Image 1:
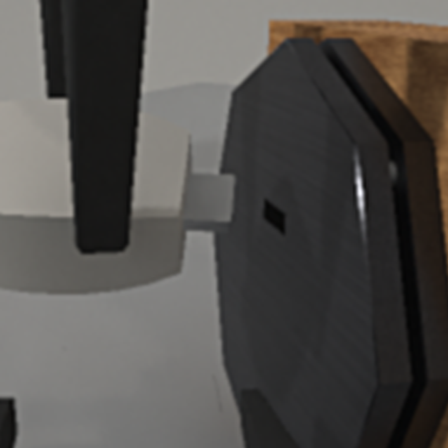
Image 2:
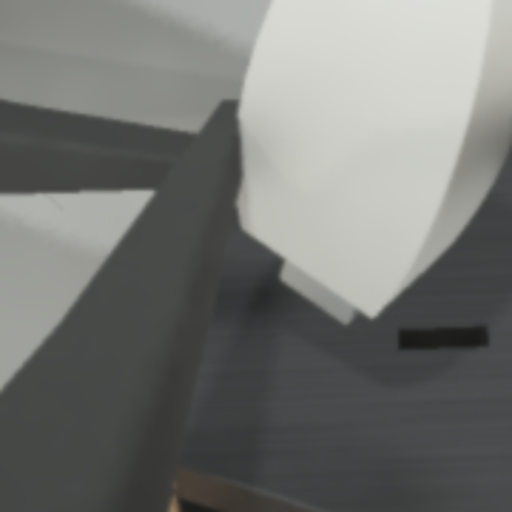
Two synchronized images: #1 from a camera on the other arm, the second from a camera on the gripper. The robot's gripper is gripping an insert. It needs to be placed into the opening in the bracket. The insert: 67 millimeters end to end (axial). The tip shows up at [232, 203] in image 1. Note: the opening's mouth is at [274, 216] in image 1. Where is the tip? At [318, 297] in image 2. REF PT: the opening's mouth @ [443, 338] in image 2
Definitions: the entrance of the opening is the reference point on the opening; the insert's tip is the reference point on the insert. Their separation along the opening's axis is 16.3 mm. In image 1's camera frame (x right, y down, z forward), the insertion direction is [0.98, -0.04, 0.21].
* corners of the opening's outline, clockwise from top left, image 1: [263, 197], [285, 213], [284, 236], [263, 218]
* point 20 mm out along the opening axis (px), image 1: [191, 219]
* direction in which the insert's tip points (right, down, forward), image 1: [0.99, 0.05, -0.11]
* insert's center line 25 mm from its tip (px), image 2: [362, 168]
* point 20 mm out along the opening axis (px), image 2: [440, 239]
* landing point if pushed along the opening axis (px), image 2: [324, 379]
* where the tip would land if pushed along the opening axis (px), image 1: [306, 200]
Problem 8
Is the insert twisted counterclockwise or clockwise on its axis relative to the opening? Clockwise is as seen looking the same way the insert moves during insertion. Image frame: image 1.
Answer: clockwise
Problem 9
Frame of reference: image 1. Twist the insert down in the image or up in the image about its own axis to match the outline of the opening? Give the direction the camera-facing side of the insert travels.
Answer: up
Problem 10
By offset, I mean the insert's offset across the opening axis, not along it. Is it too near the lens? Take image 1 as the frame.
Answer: Yes
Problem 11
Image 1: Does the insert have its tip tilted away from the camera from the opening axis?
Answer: no
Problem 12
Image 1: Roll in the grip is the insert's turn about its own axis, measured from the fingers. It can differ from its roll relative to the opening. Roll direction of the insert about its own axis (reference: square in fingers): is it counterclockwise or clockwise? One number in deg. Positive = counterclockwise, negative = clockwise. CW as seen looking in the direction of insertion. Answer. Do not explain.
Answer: -31
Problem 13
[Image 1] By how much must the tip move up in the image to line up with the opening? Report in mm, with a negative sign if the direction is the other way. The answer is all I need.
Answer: -3.2
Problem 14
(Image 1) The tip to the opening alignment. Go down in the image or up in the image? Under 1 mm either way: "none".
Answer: down
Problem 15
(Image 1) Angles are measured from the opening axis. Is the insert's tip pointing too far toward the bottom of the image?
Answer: Yes
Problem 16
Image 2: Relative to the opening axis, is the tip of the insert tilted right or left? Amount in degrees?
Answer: 19 deg left
